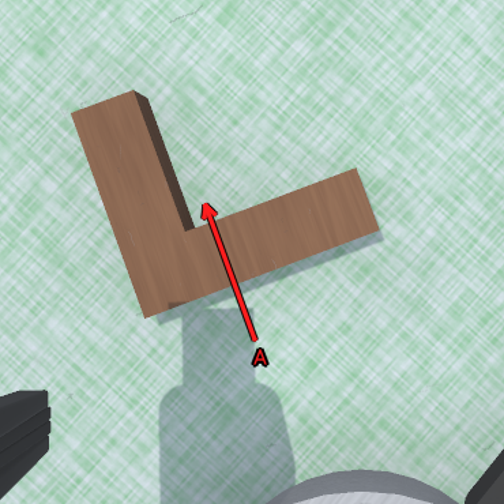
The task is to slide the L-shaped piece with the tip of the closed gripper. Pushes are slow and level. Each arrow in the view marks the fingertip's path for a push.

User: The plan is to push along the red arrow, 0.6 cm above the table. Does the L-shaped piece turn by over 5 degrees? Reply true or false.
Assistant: false
